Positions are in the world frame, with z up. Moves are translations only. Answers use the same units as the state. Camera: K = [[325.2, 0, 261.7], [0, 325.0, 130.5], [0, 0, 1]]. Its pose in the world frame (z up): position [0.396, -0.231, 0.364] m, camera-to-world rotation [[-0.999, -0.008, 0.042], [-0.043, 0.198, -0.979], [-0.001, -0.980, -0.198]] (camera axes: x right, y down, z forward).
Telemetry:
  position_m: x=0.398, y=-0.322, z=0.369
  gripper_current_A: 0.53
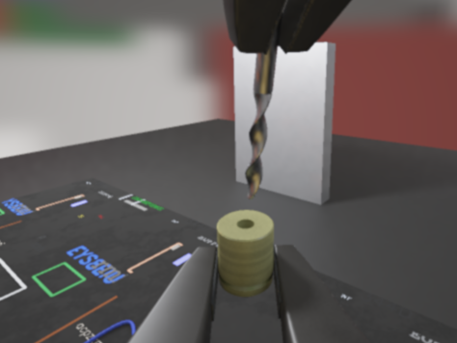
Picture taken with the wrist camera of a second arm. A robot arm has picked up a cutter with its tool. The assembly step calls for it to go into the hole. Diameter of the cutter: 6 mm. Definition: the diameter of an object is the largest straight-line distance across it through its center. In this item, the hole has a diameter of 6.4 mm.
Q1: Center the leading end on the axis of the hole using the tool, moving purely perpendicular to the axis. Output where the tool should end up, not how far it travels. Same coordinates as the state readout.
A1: x=0.400, y=-0.322, z=0.369
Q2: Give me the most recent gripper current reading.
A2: 0.53 A
